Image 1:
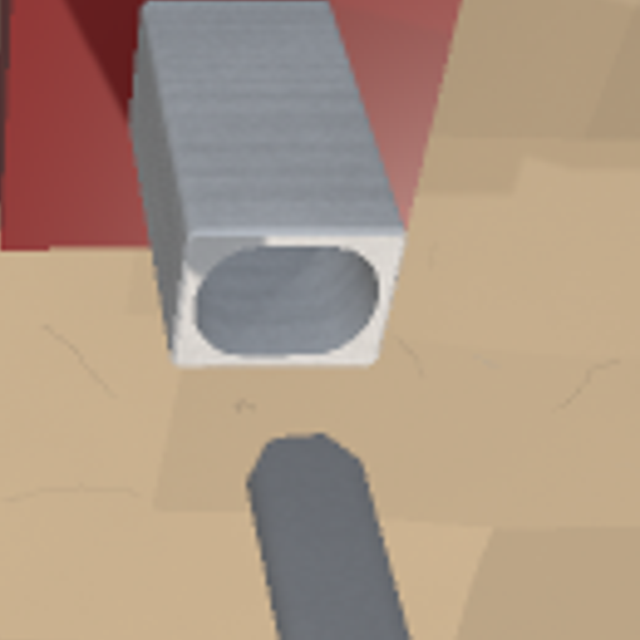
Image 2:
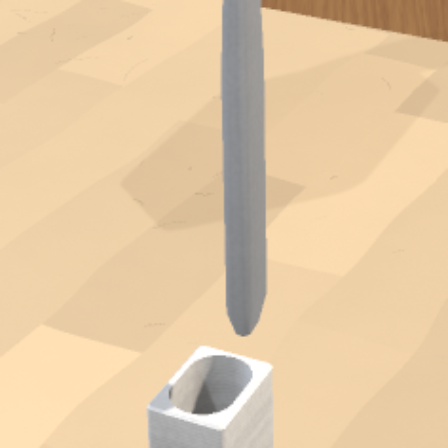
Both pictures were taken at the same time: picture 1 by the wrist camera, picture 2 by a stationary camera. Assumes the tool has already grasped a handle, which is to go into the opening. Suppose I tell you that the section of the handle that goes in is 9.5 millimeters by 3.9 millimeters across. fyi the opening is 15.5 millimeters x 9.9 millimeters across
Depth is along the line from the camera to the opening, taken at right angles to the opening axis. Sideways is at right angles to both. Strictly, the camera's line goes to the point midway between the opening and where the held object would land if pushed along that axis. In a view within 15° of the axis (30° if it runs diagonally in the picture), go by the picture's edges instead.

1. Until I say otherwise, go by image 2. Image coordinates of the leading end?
[247, 325]
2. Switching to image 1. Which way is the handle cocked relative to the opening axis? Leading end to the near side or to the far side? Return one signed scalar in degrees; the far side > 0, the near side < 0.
0
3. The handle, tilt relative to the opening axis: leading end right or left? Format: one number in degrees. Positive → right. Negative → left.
0
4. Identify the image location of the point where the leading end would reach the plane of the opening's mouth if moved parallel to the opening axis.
[278, 365]
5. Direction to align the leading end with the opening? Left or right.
right
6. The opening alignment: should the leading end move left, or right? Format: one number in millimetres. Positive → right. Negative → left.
+1.8
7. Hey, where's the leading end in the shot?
[297, 447]
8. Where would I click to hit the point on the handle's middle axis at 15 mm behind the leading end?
[326, 565]
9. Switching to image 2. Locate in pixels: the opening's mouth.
[210, 384]
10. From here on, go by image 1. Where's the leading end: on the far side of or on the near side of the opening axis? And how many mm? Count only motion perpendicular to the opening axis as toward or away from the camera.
far side, 5.6 mm
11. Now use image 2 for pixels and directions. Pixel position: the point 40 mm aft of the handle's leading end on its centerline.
[242, 72]
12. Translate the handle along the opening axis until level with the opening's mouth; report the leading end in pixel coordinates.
[248, 393]
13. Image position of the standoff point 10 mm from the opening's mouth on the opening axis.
[209, 326]
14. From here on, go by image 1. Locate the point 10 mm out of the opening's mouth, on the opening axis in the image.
[303, 372]
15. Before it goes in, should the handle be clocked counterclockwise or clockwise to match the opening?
clockwise
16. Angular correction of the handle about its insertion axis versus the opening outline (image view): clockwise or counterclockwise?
clockwise
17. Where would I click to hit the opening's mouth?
[286, 302]
